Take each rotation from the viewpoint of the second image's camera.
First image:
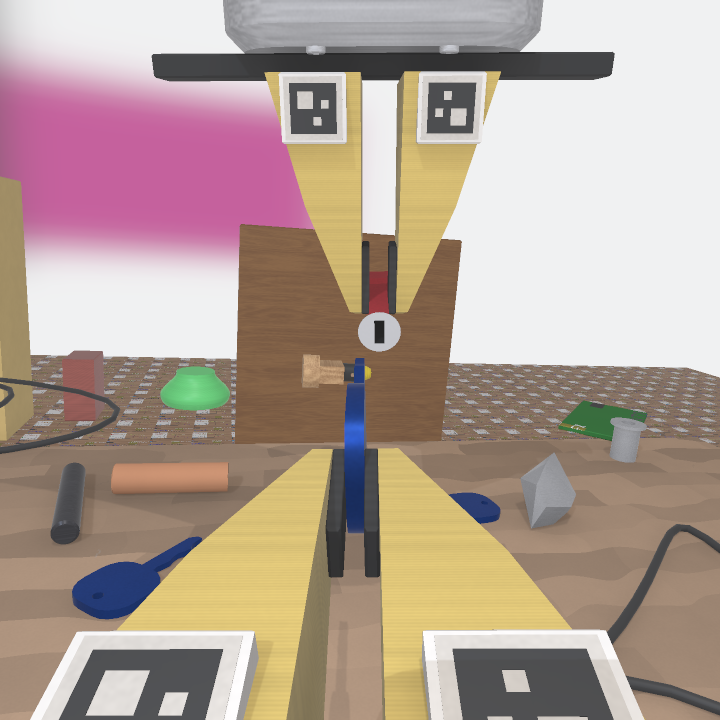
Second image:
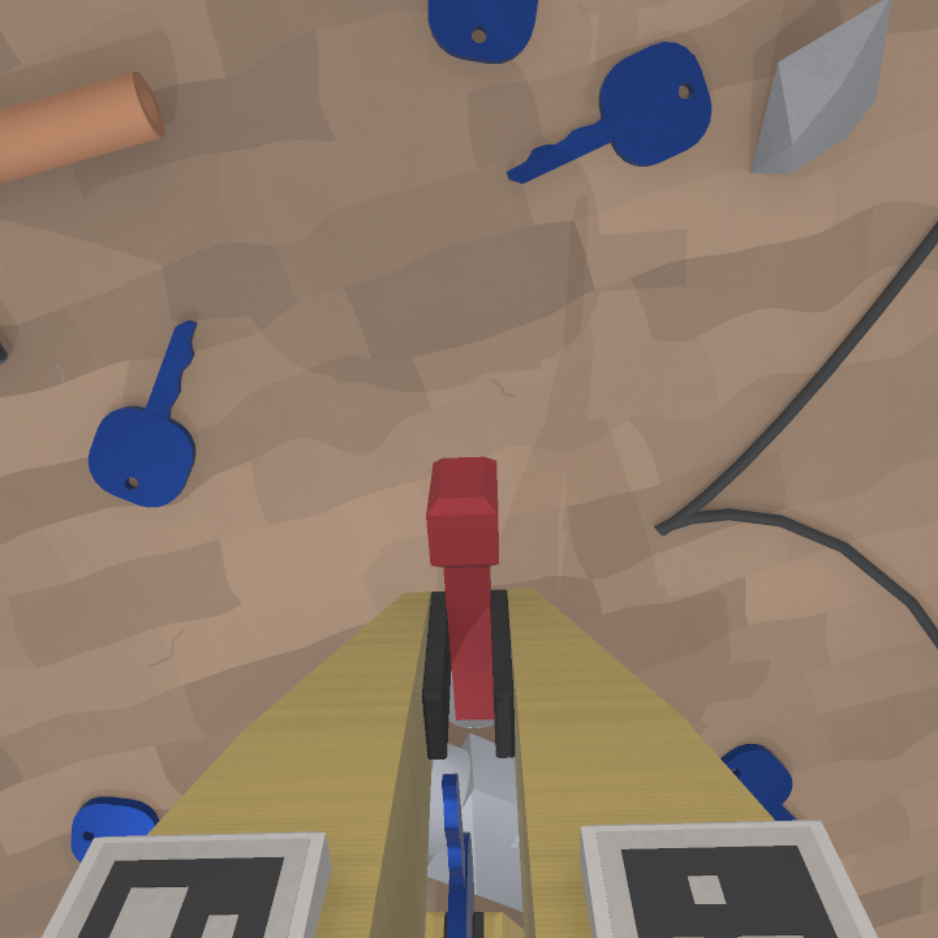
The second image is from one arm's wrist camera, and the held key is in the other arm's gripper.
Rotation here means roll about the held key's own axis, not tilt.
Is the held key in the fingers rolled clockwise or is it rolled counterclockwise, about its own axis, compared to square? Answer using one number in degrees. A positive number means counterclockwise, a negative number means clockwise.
0.0

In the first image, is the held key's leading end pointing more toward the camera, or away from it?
away

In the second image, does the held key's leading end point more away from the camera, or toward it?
toward
